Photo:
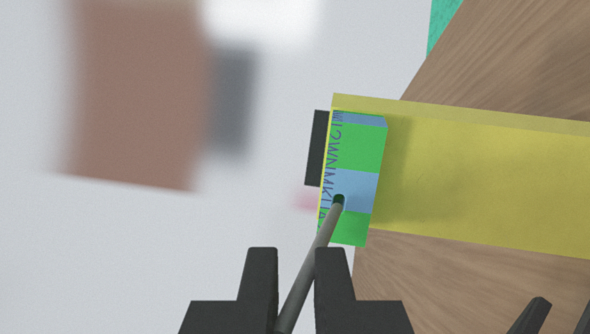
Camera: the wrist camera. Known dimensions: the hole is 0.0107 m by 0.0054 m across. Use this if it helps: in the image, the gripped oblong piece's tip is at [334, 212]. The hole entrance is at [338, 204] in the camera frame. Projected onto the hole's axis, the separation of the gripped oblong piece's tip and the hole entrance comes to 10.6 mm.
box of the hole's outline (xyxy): [331, 194, 345, 214]
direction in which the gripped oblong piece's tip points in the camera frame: [0.31, -0.41, 0.86]
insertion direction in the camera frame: [0.13, -0.37, 0.92]
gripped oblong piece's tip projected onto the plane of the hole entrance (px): [335, 201]
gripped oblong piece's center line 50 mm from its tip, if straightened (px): [329, 289]
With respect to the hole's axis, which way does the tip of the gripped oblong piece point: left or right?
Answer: right
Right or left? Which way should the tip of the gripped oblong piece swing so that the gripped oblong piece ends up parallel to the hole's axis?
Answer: left
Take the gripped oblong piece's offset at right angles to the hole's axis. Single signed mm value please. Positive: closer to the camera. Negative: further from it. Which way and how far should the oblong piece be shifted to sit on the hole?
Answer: -1.7
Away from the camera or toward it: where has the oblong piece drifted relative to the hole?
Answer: Toward it
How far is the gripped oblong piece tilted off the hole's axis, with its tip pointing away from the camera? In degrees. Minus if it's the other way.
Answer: -3
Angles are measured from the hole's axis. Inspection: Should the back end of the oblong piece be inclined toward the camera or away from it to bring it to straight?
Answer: The back end should be inclined 3° toward the camera.
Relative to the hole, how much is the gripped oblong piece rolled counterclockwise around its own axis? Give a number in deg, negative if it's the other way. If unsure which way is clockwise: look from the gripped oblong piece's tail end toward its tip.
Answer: -21
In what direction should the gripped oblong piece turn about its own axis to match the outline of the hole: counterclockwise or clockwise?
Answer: counterclockwise
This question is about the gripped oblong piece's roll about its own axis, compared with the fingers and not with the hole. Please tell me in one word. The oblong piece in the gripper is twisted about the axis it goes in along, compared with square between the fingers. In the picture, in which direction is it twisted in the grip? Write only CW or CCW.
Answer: CW
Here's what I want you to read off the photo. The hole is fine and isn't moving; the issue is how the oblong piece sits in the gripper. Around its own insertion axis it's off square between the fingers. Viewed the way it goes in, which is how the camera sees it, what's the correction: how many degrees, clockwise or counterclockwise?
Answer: 26 degrees counterclockwise
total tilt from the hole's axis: 11 deg
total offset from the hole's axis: 2.4 mm
